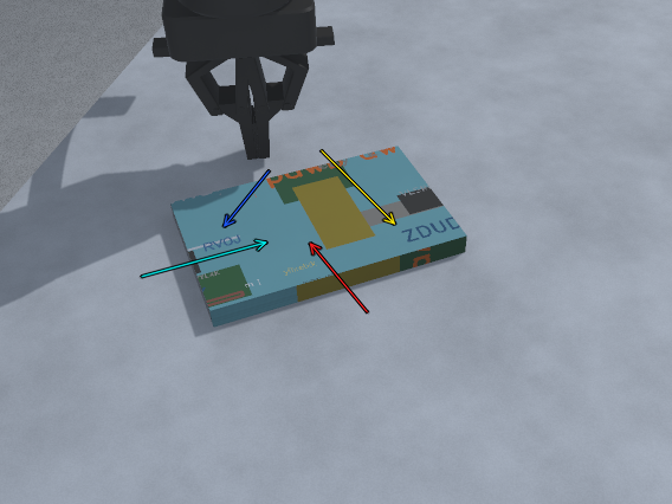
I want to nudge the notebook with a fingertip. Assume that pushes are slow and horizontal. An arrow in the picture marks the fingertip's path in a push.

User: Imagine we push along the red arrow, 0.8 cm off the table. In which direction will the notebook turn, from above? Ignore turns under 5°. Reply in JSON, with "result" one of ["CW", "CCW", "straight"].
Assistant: {"result": "CW"}
